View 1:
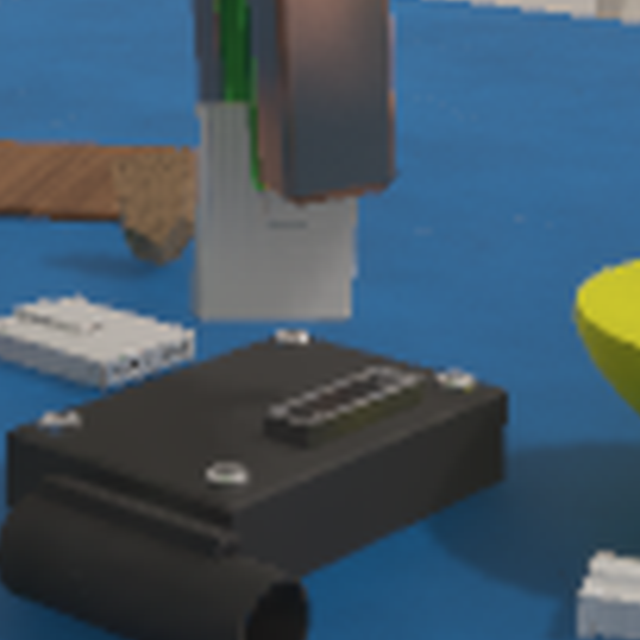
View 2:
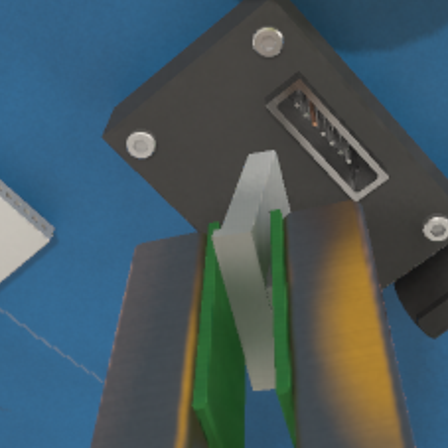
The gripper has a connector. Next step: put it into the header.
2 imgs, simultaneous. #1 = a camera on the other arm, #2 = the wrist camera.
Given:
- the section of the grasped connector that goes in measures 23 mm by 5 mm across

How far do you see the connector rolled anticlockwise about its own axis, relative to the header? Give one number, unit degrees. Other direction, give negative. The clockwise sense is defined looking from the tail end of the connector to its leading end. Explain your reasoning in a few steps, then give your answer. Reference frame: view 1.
Across its leading end, its midline runs from [195, 318] to [344, 317]
Matched to the header, that would run from [217, 324] to [321, 311]
So it's rolled about 27° clockwise
Answer: -27

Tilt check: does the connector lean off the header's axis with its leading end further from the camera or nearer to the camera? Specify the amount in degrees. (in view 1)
Nearer, 8 degrees

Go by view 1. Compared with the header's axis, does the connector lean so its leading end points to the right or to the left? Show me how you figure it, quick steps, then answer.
Leading end at [270, 317]
10 mm back along its center line: [274, 248]
If it were straight, that would be at [271, 250]
The difference has a component of 3.2 px to the right
At about 7.06 px/mm, that's 3.2 / 7.06 = 0.5 mm
Its tail end leans asin(0.5 / 10) = 3° that way, so its leading end points to the left
Answer: Left

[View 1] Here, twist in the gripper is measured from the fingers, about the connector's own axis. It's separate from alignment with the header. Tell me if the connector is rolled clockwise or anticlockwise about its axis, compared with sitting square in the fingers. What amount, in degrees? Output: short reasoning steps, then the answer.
Across its leading end, its midline runs from [195, 318] to [344, 317]
Square in the fingers, that would run from [196, 318] to [343, 317]
So it's rolled about 1° clockwise
Answer: Clockwise, 1 degree

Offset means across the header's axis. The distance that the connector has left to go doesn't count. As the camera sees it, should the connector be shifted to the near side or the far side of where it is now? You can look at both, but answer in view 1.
the near side

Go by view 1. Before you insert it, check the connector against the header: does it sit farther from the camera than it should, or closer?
Farther
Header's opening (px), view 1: [345, 395]
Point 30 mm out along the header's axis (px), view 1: [349, 185]
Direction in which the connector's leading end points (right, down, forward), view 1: [-0.04, 0.99, 0.15]
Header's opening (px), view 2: [328, 142]
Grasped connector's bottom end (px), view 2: [276, 211]
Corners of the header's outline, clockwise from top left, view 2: [274, 106], [298, 87], [380, 177], [356, 194]
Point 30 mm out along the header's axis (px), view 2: [346, 236]
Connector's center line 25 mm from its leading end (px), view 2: [257, 293]
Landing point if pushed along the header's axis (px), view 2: [275, 186]
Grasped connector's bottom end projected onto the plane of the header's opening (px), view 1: [270, 375]
